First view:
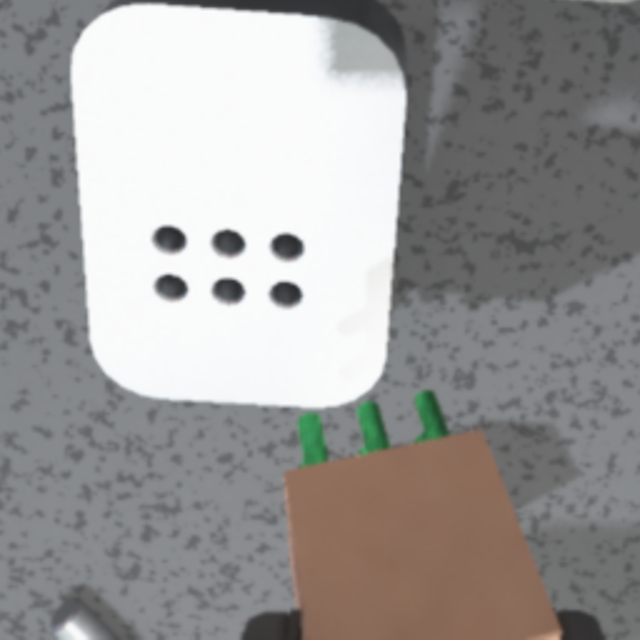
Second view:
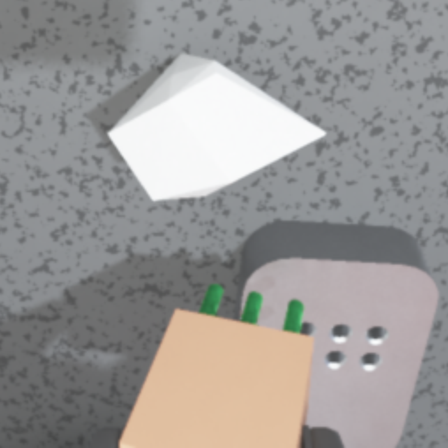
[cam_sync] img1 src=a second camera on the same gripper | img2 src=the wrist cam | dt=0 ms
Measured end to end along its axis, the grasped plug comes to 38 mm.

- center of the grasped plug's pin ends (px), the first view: (368, 431)
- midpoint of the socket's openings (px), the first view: (228, 267)
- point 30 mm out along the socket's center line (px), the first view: (175, 437)
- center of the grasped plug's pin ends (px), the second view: (254, 313)
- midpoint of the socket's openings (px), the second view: (338, 346)
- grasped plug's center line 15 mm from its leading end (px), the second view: (237, 376)
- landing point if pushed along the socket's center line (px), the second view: (252, 277)
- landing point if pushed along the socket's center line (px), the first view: (372, 380)
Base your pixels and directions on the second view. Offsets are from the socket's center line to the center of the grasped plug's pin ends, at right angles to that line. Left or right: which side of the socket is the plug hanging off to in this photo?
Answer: left
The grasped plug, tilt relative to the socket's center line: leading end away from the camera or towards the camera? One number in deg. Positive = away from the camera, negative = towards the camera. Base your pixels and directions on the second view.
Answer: 4
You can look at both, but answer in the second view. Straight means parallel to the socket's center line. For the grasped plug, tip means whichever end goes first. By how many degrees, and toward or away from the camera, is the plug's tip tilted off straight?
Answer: 4 degrees, away from the camera.
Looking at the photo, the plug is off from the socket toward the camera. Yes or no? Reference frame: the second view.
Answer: Yes
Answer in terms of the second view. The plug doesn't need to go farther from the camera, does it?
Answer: Yes, it does.
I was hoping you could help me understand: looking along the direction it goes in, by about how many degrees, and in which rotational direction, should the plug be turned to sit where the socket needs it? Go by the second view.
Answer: 4° clockwise
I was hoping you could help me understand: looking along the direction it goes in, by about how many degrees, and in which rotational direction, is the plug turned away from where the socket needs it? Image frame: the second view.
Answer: 4° counterclockwise
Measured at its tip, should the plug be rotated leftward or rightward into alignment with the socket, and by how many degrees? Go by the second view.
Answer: Leftward, 14°
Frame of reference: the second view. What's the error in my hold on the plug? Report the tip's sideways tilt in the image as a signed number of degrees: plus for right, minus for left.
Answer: 14°
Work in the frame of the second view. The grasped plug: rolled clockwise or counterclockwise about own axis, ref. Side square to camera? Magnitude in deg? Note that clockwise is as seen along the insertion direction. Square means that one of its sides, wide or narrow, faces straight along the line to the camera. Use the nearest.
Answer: 10° counterclockwise
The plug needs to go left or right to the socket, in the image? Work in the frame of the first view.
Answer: Left
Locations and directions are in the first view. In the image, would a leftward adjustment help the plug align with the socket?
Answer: Yes
